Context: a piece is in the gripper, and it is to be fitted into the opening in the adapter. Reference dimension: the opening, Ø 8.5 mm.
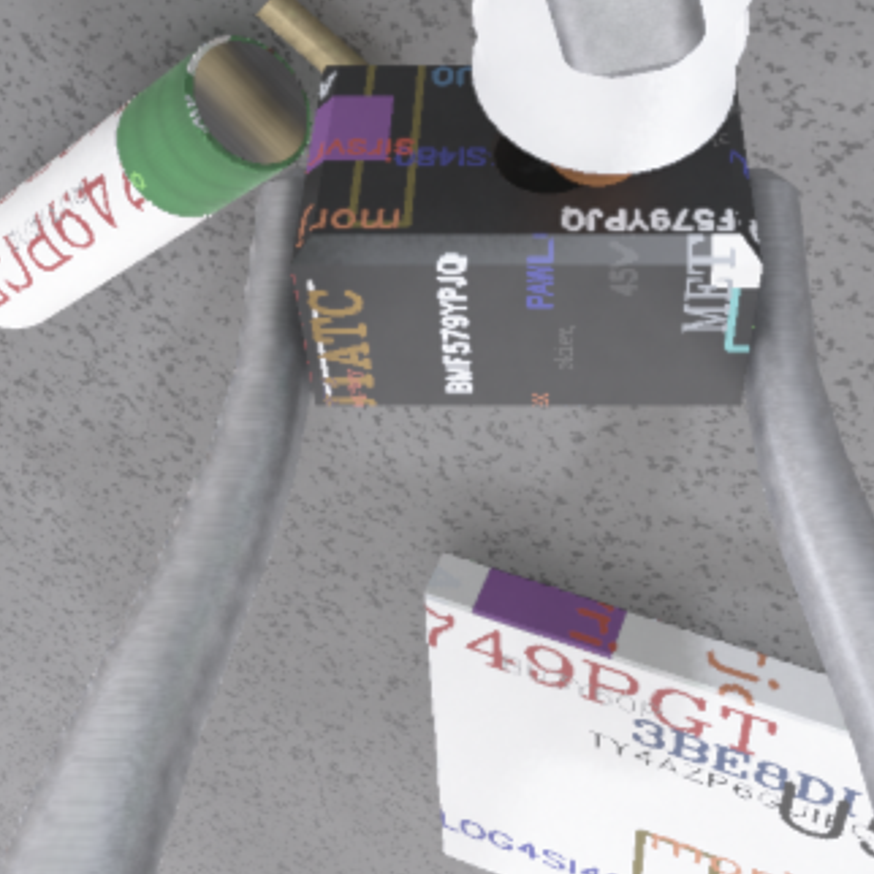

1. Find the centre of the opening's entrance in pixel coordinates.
(548, 150)

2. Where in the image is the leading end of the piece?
(594, 145)

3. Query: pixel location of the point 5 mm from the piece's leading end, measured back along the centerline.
(599, 105)

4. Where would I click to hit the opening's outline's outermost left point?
(494, 149)

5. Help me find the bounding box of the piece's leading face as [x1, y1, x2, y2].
[543, 105, 646, 187]

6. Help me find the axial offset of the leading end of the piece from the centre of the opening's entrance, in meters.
0.001 m

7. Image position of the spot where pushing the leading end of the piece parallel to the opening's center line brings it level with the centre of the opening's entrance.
(594, 151)

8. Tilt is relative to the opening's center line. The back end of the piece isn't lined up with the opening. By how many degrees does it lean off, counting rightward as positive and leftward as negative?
+3°

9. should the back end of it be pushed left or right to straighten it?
left

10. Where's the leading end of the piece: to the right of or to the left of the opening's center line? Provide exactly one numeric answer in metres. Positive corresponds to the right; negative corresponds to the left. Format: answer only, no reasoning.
0.004

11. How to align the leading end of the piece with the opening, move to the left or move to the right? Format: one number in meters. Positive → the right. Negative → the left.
-0.004

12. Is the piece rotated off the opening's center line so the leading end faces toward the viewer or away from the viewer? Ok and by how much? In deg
Away, 7 deg
